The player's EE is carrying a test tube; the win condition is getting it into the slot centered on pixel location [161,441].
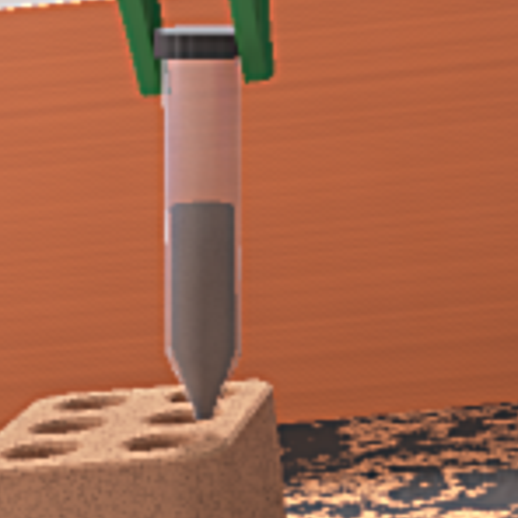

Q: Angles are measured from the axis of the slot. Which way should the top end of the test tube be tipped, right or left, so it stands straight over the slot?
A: It should be tipped left.
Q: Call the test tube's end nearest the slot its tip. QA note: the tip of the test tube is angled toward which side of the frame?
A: Left
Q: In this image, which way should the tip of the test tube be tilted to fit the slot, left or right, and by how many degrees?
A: Right, 6 degrees
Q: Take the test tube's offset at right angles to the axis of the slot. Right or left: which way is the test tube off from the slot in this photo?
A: It's off to the right.
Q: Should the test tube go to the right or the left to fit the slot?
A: It should go to the left.
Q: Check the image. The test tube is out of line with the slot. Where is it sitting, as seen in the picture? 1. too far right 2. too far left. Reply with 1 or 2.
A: 1
